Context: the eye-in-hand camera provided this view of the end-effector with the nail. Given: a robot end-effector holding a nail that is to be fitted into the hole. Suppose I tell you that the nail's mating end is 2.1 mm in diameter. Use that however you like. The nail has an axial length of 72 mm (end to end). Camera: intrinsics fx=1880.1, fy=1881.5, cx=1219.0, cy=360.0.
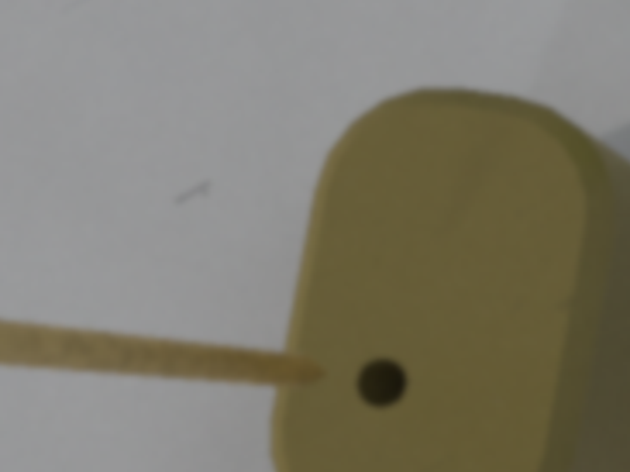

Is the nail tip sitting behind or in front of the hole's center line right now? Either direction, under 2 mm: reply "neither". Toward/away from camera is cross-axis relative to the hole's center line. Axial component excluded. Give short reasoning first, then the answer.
Leading end at [324, 373], hole at [381, 382]
Gap along the axis ≈ 7.1 mm
Pushed straight in, it lands at [372, 382]
Its miss has a component of 8.9 px away from the viewer
Scale that way ≈ 15.14 px/mm
Offset = 8.9 / 15.14 = 0.6 mm
=> neither
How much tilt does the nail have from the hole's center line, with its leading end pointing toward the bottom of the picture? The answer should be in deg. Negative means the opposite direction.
-3
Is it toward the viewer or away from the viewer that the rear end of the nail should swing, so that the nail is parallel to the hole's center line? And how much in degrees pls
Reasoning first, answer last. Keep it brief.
If it were straight, the nail would be seen about 25° from end-on
It's seen about 27° from end-on
Its rear end leans 27 - 25 = 2° away from the viewer, so its leading end points toward the viewer
=> Toward, 2°
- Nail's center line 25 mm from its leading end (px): [68, 348]
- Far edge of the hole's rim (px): [357, 378]
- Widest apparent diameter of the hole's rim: 51 px
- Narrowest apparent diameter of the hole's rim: 49 px
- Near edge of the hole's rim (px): [406, 387]
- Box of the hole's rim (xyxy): [356, 357, 407, 407]
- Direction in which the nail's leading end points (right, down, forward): [0.03, 0.06, 1.00]
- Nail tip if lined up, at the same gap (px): [333, 373]
